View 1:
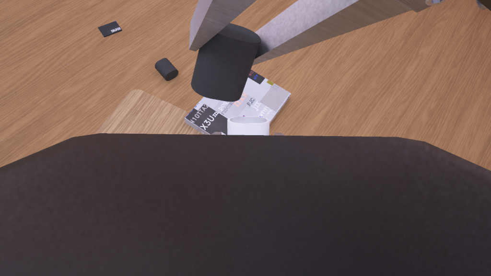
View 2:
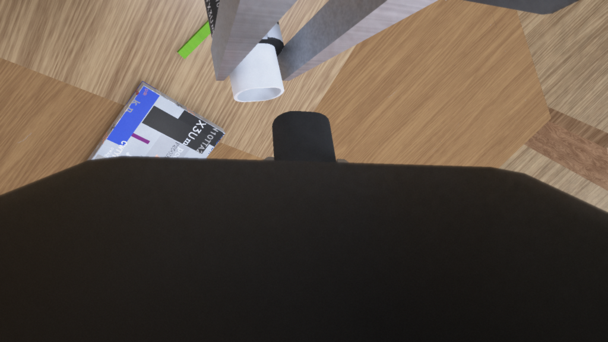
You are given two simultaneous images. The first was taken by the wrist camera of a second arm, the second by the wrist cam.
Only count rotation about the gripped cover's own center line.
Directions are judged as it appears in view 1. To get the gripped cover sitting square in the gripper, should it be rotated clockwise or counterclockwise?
counterclockwise
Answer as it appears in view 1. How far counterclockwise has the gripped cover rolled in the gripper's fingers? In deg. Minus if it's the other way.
-10
